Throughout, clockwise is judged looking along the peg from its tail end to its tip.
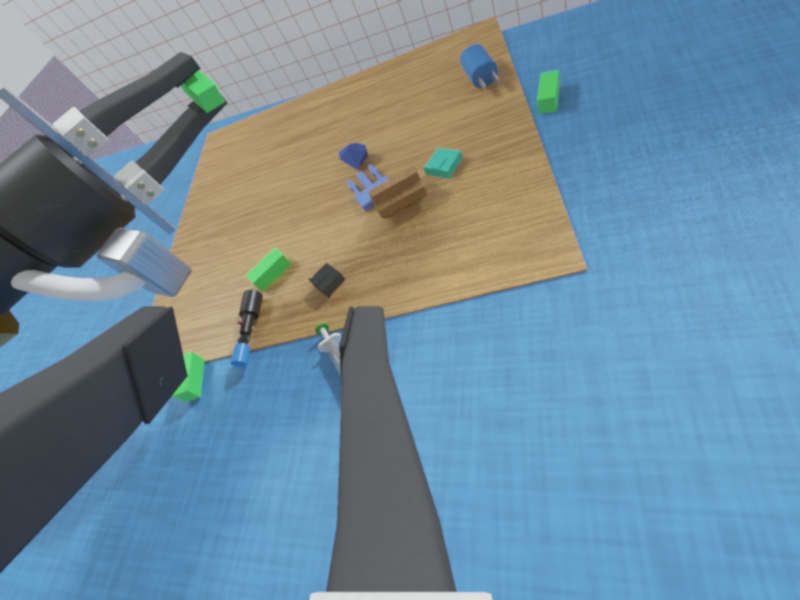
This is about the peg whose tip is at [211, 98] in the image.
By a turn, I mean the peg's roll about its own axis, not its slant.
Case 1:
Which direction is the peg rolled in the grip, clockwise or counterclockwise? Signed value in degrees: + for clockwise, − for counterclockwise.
-8.5
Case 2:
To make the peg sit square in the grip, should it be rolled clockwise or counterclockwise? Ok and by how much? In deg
Clockwise, 8.5°
